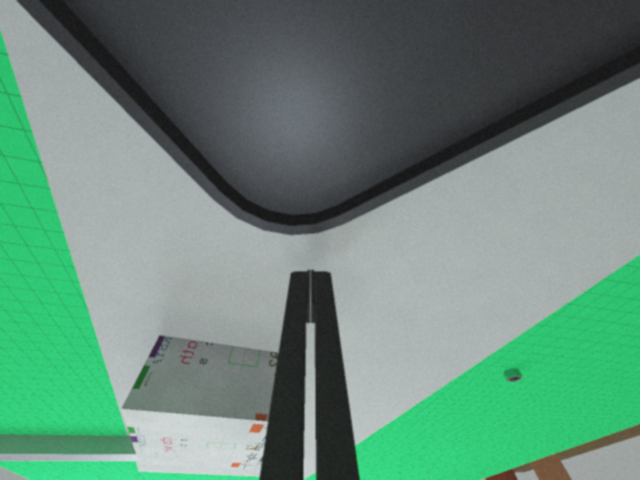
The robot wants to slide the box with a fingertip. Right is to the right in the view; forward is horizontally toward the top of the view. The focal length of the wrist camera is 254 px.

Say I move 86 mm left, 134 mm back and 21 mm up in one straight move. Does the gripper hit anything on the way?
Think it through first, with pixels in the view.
Path of the gripper's tip: (310, 279) to (189, 438)
Height above the table: 7 mm to 28 mm
After 71 mm, a finger hits the box at (219, 417).
Answer: Yes

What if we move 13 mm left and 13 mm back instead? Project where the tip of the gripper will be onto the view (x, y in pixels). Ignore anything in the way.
(282, 299)

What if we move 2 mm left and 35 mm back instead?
(308, 325)

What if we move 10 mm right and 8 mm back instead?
(332, 290)

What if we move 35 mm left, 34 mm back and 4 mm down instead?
(245, 319)

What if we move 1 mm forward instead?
(310, 277)

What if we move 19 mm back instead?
(311, 306)

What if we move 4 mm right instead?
(320, 278)
